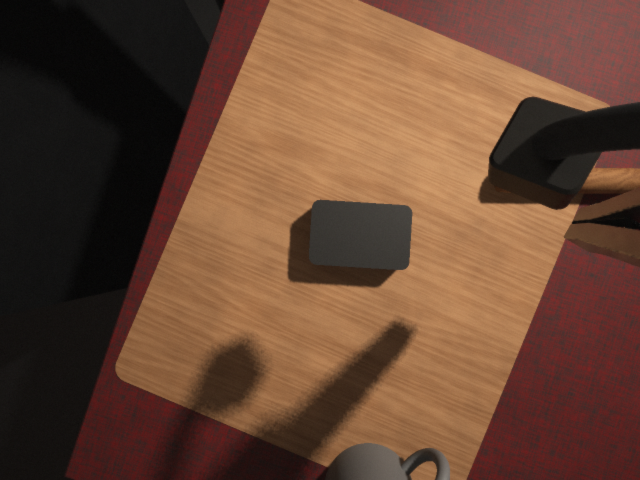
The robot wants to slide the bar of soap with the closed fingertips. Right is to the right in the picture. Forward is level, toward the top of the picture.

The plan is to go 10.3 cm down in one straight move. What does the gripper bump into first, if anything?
Nothing
